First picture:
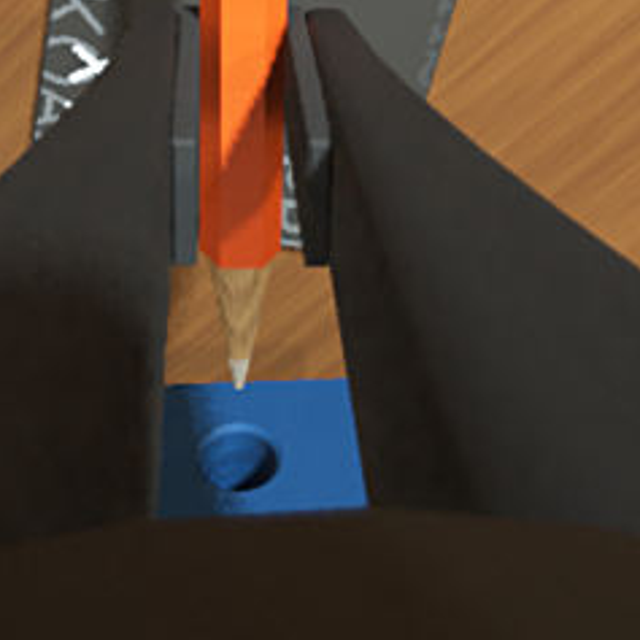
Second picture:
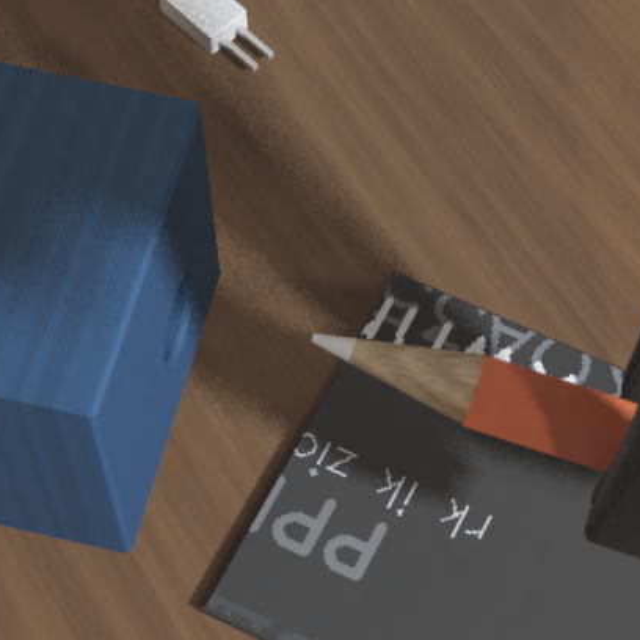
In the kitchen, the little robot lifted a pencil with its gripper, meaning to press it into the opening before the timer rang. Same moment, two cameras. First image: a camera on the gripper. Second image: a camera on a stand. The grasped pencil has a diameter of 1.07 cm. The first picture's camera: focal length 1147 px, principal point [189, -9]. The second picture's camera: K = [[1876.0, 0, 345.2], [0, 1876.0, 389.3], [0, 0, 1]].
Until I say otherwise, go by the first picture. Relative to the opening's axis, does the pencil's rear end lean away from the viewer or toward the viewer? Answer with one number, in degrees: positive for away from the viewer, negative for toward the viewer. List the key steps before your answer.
Leading end at [238, 387]
50 mm back along its center line: [242, 46]
If it were straight, that would be at [223, 69]
The difference has a component of 25.3 px away from the viewer
At about 3.94 px/mm, that's 25.3 / 3.94 = 6.4 mm
Its rear end leans asin(6.4 / 50) = 7° that way, so its leading end points toward the viewer
=> 7

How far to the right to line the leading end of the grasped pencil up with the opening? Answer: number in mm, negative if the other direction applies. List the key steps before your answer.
Leading end at [238, 387], opening at [238, 456]
Gap along the axis ≈ 18.1 mm
Pushed straight in, it lands at [243, 482]
Its miss has a component of 3.3 px to the right
Scale that way ≈ 6.85 px/mm
Offset = 3.3 / 6.85 = 0.5 mm
=> -0.5

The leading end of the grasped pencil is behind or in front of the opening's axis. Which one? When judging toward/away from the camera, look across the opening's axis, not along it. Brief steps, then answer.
The first picture: leading end at [238, 387], opening at [238, 456]
The second picture: leading end at [312, 337], opening at [178, 322]
Let g be the gap along the axis, d the offset away from the first picture's camera, and s the offset to the right in the first picture
s ≈ 0.5 mm
In the first picture it looks 8.8 mm out along the axis: 0.68 g + 0.74 d = 8.8
In the second picture it looks 16.8 mm out along the axis: 0.98 g + 0.18 d - 0.09 s = 16.8
Solving: g = 18.1 mm, d = -4.7 mm
=> in front

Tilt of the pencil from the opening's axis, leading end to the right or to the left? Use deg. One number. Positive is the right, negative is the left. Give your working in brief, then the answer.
Leading end at [238, 387]
50 mm back along its center line: [242, 46]
If it were straight, that would be at [223, 69]
The difference has a component of 20.2 px to the right
At about 8.23 px/mm, that's 20.2 / 8.23 = 2.5 mm
Its rear end leans asin(2.5 / 50) = 3° that way, so its leading end points to the left
=> -3
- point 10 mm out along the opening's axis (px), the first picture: [236, 405]
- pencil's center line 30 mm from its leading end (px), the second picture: [539, 410]
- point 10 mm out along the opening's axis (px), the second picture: [253, 338]
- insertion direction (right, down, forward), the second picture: [-0.97, -0.21, 0.11]
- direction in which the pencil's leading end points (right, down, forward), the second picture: [-0.95, -0.31, 0.02]
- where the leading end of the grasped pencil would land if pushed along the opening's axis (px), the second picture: [174, 308]

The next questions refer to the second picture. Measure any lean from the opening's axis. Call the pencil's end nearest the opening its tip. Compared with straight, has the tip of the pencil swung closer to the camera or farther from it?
closer

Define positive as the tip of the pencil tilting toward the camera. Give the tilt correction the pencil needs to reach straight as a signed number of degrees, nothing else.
-5
